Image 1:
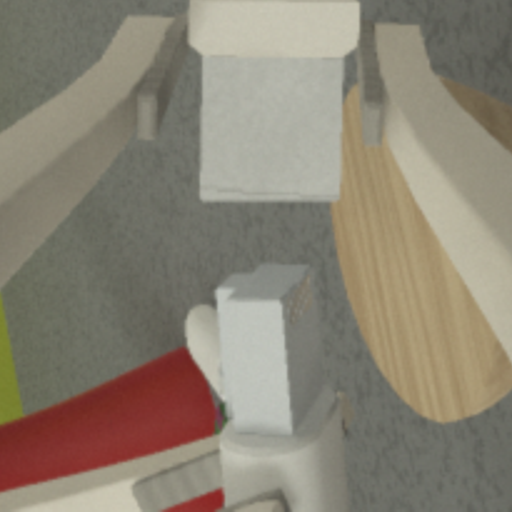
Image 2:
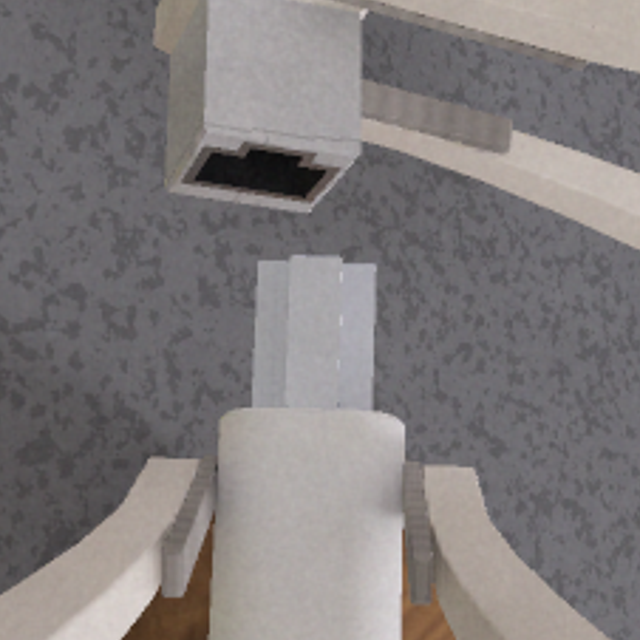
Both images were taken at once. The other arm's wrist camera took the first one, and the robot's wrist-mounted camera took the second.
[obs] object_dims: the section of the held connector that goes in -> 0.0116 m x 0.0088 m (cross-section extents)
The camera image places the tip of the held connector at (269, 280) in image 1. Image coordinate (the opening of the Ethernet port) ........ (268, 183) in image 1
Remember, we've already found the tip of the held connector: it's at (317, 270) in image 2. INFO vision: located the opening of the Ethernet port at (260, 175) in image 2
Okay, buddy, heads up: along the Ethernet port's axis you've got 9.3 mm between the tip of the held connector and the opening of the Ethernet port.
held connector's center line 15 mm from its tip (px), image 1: (280, 412)
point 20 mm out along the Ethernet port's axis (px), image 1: (264, 352)
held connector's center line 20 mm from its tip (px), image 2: (310, 468)
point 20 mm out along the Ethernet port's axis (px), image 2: (256, 364)
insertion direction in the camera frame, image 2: [0.00, -0.95, 0.32]
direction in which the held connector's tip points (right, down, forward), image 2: [0.03, -0.97, 0.22]
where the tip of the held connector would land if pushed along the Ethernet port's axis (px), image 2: (318, 185)
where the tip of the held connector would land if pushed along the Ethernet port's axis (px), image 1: (271, 198)
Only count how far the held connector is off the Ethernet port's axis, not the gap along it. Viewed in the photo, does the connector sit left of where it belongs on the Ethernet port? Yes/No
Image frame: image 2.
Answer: No
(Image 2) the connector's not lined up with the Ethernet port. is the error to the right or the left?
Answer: to the right
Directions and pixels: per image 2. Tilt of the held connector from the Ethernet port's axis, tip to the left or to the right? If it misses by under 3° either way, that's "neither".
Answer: neither
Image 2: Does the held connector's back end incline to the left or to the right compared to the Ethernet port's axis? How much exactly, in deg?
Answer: 1° left
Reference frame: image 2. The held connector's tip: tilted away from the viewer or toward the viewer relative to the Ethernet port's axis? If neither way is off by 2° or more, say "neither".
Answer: toward
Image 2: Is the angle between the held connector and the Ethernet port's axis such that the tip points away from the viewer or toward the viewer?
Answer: toward
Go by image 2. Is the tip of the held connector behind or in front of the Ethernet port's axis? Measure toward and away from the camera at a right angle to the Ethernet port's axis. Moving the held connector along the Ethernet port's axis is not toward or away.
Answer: behind
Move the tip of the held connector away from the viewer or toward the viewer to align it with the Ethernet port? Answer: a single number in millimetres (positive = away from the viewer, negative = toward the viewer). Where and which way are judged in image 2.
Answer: -2.2
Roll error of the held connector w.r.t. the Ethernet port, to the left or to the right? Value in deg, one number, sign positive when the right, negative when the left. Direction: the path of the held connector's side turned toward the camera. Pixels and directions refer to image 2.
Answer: -21
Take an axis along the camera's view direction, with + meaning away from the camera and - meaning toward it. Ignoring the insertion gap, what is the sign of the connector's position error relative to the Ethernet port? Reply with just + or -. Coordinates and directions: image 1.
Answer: -
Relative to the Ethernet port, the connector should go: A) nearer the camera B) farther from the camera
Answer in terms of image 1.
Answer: B
